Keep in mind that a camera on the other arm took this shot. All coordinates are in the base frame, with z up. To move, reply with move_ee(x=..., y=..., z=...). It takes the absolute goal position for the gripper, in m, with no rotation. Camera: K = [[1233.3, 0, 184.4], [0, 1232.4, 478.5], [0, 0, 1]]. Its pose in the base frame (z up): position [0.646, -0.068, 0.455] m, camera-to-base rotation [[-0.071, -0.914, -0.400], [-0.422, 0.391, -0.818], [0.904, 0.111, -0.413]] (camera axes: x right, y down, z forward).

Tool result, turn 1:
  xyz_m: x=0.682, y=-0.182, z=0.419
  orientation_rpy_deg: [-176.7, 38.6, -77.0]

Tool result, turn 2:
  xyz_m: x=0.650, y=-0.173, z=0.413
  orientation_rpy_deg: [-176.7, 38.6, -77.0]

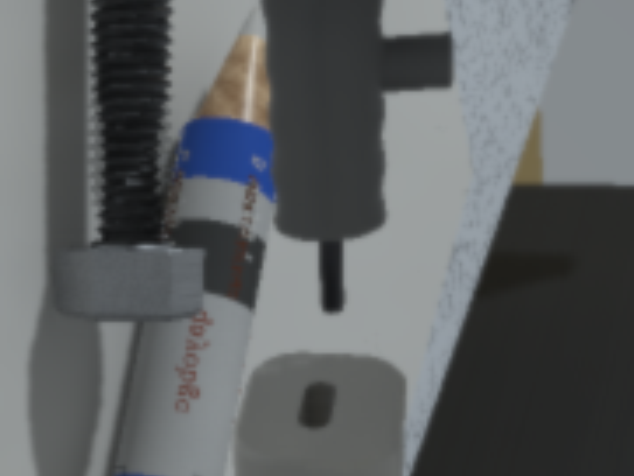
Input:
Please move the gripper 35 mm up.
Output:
move_ee(x=0.650, y=-0.173, z=0.448)
